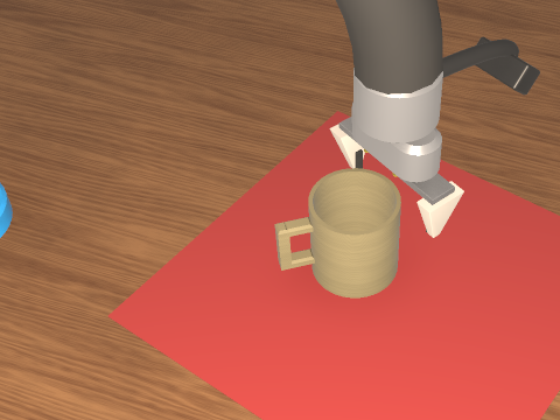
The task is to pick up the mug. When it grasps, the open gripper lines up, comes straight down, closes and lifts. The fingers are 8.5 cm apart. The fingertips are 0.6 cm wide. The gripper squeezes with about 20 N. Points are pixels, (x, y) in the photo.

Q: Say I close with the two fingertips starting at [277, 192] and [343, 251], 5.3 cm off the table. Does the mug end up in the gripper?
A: No
